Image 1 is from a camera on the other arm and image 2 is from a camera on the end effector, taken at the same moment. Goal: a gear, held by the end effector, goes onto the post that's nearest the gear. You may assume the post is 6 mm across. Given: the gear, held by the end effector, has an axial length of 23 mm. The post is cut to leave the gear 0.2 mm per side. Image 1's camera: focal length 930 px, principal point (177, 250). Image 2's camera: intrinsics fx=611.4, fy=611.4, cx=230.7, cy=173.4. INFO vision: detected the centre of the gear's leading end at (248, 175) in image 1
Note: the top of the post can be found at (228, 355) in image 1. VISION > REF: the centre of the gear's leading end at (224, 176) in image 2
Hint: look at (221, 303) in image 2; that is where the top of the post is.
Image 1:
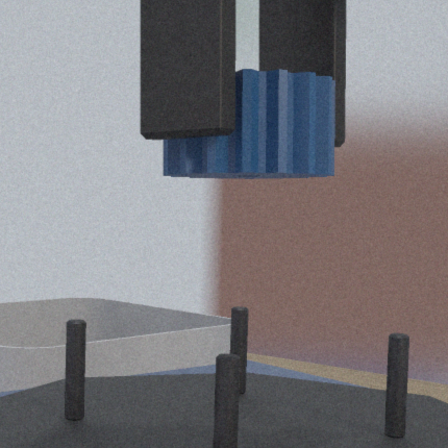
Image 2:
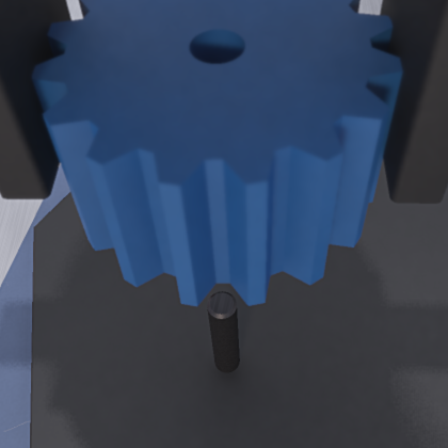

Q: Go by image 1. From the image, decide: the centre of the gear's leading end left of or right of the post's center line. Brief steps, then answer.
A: Bottom at (248, 175), post at (228, 355)
Gap along the axis ≈ 44.3 mm
Pushed straight on, it lands at (241, 355)
Its miss has a component of 13.7 px right
Scale that way ≈ 4.05 px/mm
Offset = 13.7 / 4.05 = 3.4 mm
Final answer: Right

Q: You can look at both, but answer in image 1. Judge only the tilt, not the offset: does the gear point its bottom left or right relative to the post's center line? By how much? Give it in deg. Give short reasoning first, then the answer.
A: Bottom at (248, 175)
20 mm back along its center line: (248, 93)
If it were straight, that would be at (250, 93)
The difference has a component of 2.3 px left
At about 4.12 px/mm, that's 2.3 / 4.12 = 0.6 mm
Its rear end leans asin(0.6 / 20) = 2° that way, so its bottom points right
Final answer: 2 degrees right

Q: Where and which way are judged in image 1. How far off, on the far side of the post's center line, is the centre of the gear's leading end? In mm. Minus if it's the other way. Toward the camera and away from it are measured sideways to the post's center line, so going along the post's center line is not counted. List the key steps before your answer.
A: Image 1: bottom at (248, 175), post at (228, 355)
Image 2: bottom at (224, 176), post at (221, 303)
Let g be the gap along the axis, d the offset away from image 1's camera, and s the offset to the right in image 1
s ≈ 3.4 mm
In image 1 it looks 43.7 mm out along the axis: 0.98 g + 0.17 d = 43.7
In image 2 it looks 2.1 mm across the axis (right is positive): 0.87 d + 0.49 s = 2.1
Solving: g = 44.5 mm, d = 0.5 mm
Final answer: 0.5

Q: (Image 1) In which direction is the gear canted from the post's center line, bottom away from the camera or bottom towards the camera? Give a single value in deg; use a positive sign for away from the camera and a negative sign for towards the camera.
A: -1
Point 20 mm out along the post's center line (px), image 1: (230, 274)
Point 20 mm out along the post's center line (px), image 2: (216, 251)
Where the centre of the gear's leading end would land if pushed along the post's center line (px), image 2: (233, 314)
